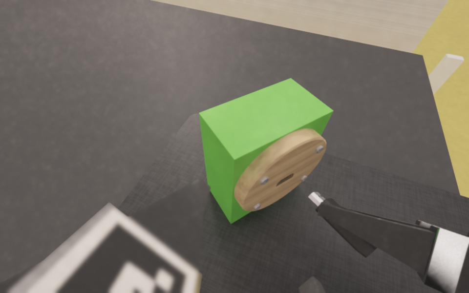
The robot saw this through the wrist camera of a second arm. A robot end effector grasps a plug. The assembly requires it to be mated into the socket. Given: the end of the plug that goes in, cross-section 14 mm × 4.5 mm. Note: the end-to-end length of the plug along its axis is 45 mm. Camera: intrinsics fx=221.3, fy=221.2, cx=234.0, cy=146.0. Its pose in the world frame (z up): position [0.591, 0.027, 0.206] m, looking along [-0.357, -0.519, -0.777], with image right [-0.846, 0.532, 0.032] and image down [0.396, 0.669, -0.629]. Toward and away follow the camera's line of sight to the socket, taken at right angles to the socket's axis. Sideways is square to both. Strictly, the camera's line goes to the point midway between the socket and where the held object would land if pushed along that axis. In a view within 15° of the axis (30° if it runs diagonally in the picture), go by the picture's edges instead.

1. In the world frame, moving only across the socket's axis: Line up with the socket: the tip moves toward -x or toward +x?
+x

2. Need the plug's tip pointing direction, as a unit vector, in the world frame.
[0.06, -1.00, -0.04]

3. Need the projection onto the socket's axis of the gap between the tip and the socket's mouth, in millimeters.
21.4 mm

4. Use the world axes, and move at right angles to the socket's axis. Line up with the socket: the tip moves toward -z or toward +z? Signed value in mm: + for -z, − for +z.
+6.4

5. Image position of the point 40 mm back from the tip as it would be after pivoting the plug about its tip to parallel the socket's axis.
x=360, y=245

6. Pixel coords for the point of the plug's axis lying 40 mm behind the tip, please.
x=364, y=242

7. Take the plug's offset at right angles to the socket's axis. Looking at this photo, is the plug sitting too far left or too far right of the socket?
It's sitting too far right.

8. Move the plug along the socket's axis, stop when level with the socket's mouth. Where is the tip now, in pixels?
x=292, y=171

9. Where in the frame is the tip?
x=313, y=194

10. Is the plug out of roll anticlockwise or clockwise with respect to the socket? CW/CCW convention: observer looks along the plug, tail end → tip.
Clockwise

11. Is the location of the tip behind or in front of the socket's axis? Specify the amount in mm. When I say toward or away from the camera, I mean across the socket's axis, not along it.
Unclear from this view: somewhere between 4.0 mm in front and 7.0 mm behind. I'd look again from closer, or from another side.

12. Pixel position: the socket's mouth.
x=285, y=179

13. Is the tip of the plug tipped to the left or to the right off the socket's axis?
Left

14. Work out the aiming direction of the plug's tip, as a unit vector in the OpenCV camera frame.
[-0.58, -0.62, 0.53]
